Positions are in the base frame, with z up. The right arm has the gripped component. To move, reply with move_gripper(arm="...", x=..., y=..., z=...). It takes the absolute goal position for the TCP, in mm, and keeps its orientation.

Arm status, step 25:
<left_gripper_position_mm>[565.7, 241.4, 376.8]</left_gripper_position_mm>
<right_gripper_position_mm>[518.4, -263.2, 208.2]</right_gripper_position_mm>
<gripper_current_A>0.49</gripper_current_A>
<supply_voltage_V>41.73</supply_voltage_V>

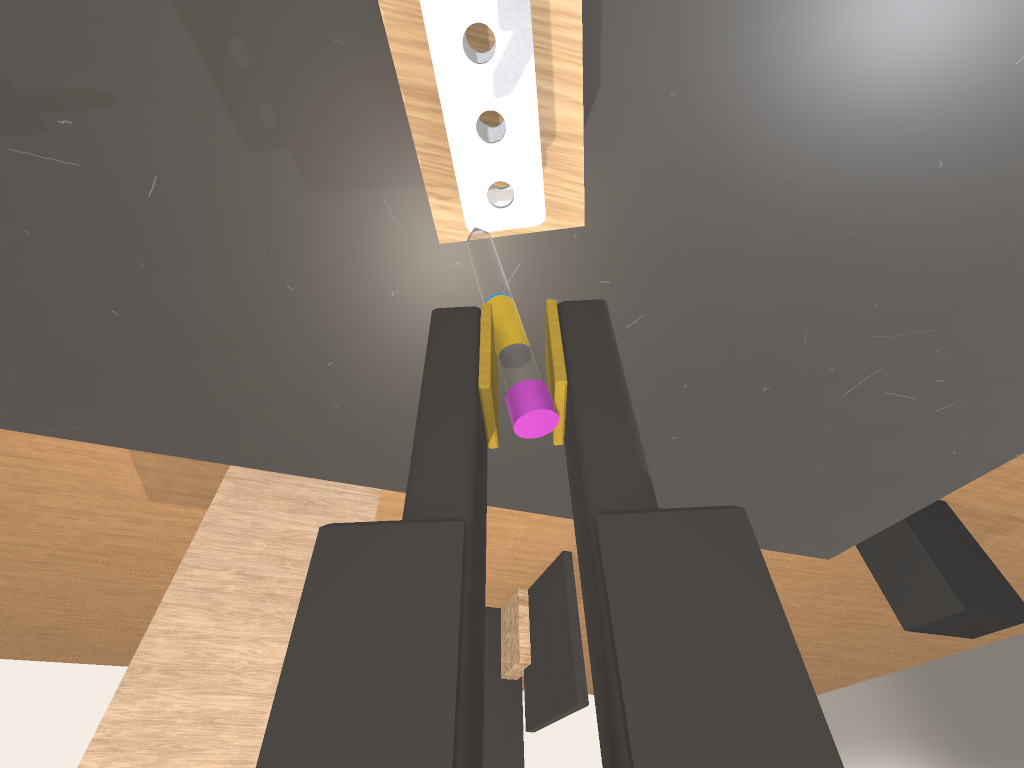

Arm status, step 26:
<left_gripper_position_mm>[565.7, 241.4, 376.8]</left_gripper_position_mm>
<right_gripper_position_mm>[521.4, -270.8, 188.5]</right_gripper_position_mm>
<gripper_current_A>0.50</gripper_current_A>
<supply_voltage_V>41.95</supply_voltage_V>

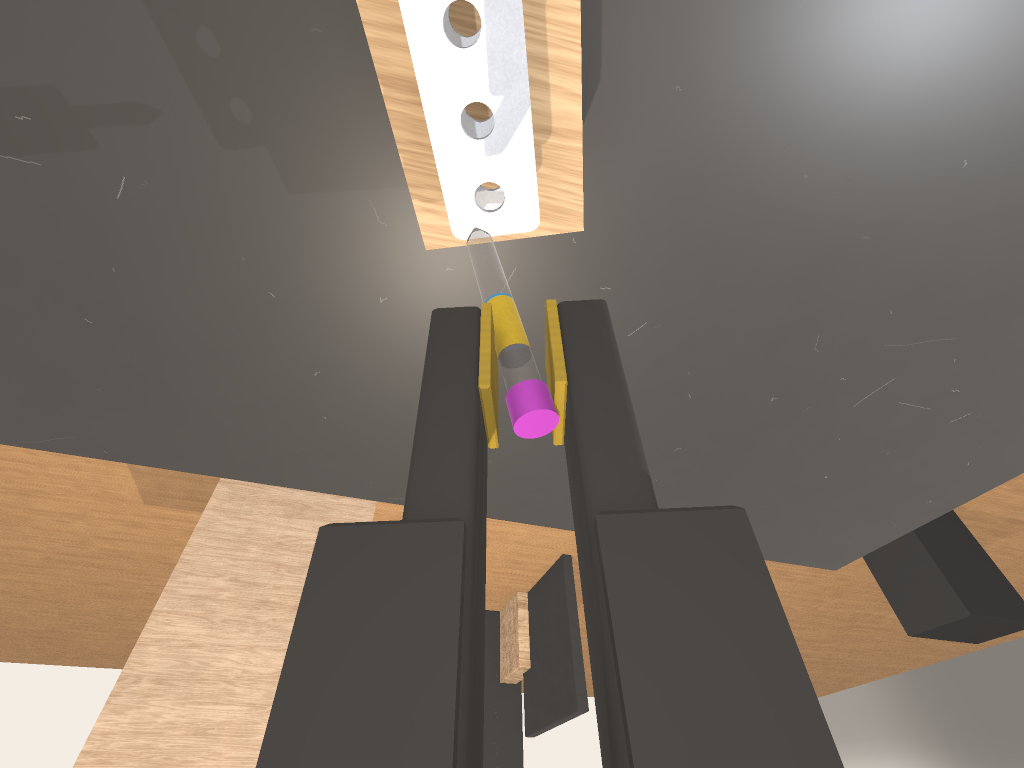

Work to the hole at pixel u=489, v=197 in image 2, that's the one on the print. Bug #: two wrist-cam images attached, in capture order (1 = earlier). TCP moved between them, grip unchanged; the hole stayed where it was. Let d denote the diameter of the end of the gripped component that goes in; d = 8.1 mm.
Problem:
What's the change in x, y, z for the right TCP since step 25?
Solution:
[3.0, -7.6, -19.7]

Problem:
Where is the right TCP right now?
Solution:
[521.4, -270.8, 188.5]
